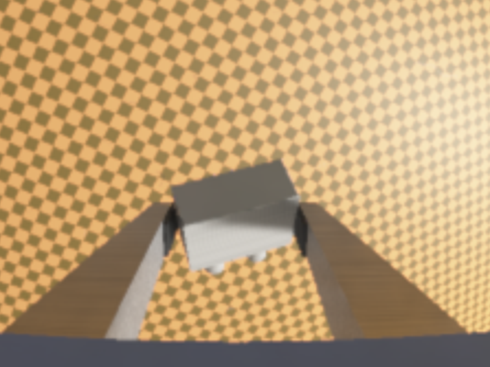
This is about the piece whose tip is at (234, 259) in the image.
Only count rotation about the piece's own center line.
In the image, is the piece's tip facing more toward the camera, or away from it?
Away

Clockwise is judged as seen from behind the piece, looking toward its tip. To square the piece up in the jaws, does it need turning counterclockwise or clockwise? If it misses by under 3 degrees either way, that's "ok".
Clockwise
